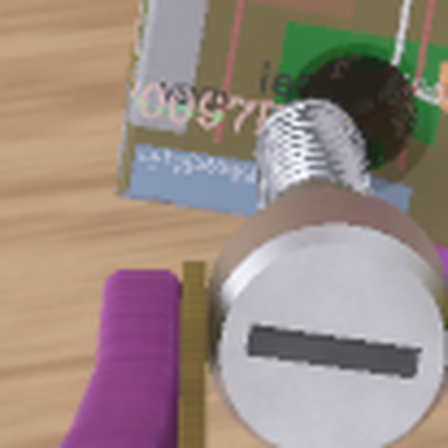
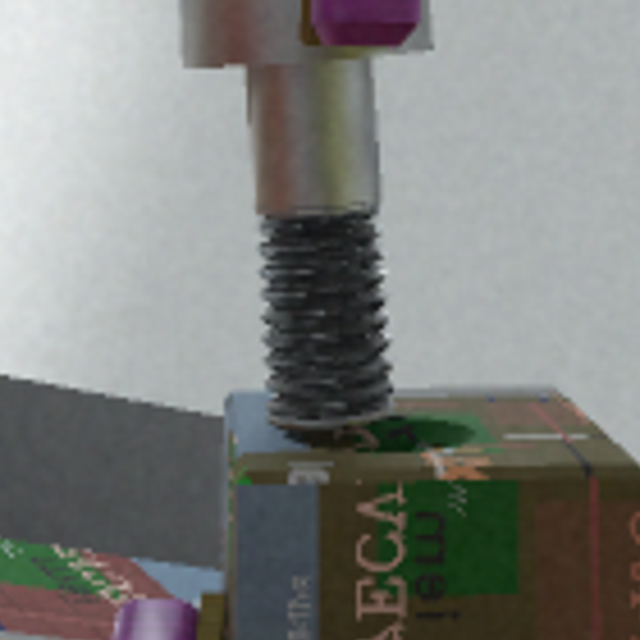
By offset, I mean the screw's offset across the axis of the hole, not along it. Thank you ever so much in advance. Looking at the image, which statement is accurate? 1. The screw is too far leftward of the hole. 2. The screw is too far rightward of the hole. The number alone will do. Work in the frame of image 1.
1
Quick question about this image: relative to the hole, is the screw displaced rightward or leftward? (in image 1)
It's displaced leftward.
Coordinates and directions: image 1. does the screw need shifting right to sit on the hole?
yes
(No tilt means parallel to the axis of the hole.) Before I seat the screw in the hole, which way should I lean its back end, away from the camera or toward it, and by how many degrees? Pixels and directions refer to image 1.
Toward the camera, by 4 degrees.
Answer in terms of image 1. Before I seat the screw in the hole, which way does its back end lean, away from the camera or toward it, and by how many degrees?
Away from the camera, by 4 degrees.
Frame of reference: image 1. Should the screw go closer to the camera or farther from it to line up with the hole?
Closer
